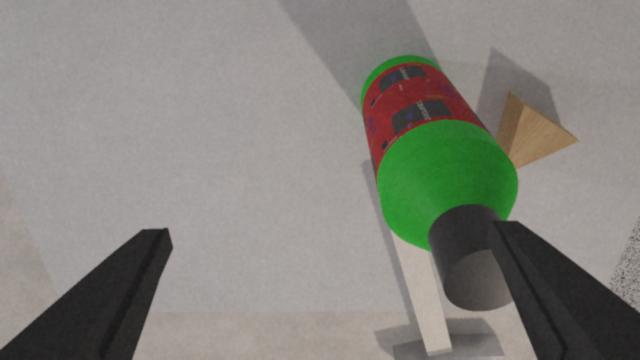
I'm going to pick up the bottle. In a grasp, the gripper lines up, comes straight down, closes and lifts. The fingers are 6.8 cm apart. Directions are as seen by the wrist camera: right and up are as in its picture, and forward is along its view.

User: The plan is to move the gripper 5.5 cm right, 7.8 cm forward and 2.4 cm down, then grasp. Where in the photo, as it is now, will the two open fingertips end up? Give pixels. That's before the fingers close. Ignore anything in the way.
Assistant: (377, 272) and (551, 268)

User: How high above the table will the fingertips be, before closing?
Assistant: 13.9 cm

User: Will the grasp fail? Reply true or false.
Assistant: true
